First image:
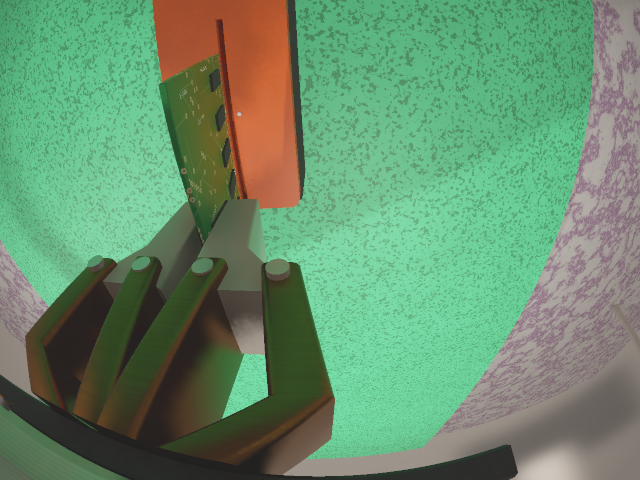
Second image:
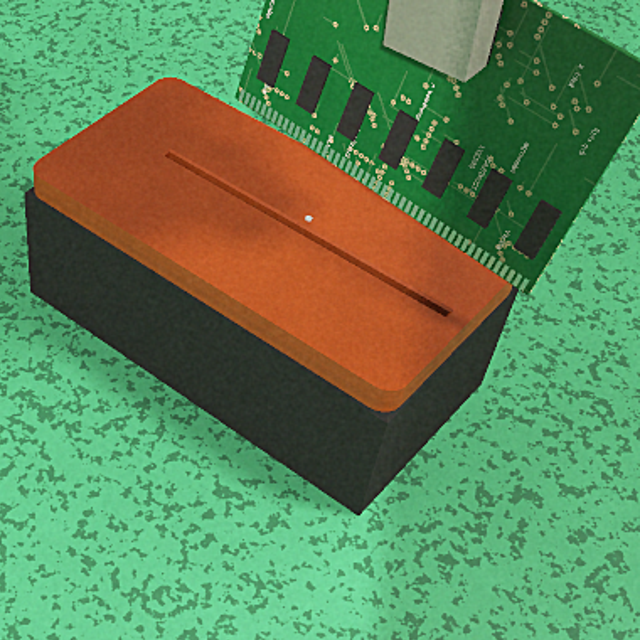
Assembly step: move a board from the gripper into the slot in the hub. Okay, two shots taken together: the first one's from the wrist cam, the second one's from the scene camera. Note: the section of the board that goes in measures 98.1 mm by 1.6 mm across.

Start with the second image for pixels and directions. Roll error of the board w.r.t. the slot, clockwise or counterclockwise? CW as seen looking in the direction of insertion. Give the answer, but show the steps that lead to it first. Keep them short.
Across its leading end, its midline runs from (242, 102) to (520, 288)
Matched to the slot, that would run from (240, 103) to (522, 286)
So it's rolled about 2° clockwise
Answer: Clockwise
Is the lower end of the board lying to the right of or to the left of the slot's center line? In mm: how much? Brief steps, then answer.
Leading end at (373, 190), slot at (298, 227)
Gap along the axis ≈ 21.3 mm
Pushed straight in, it lands at (360, 248)
Its miss has a component of 64.4 px right
Scale that way ≈ 3.57 px/mm
Offset = 64.4 / 3.57 = 18.0 mm
Answer: 18.0 mm right
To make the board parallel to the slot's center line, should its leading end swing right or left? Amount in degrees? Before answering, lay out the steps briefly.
Leading end at (373, 190)
30 mm back along its center line: (416, 94)
If it were straight, that would be at (396, 96)
The difference has a component of 20.1 px right
At about 4.11 px/mm, that's 20.1 / 4.11 = 4.9 mm
Its tail end leans asin(4.9 / 30) = 9° that way, so its leading end points left
Answer: 9° right
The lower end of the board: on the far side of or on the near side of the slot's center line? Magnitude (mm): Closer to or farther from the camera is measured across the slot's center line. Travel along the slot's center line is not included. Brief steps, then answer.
The second image: leading end at (373, 190), slot at (298, 227)
The first image: leading end at (232, 162), slot at (230, 115)
Let g be the gap along the axis, d the offset away from the second image's camera, and s the offset to the right in the second image
s ≈ 18.0 mm
In the second image it looks 12.7 mm out along the axis: 0.75 g + 0.66 d - 0.02 s = 12.7
In the first image it looks 12.0 mm out along the axis: 0.35 g - 0.94 d + 0.02 s = 12.0
Solving: g = 21.3 mm, d = -4.4 mm
Answer: 4.4 mm to the near side
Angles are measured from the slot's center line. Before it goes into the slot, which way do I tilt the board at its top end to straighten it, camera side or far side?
Camera side
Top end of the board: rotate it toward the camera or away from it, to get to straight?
Toward
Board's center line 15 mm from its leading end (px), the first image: (229, 179)
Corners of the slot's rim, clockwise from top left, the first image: (217, 22), (222, 21), (246, 197), (242, 198)
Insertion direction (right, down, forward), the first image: [0.00, -0.59, 0.81]
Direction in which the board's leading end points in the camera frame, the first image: [-0.17, -0.65, 0.74]
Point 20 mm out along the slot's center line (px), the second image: (308, 172)
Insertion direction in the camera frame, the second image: [-0.01, 0.64, 0.77]
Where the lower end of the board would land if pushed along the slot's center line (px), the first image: (243, 147)
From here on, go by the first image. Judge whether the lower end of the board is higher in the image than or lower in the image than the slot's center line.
Lower
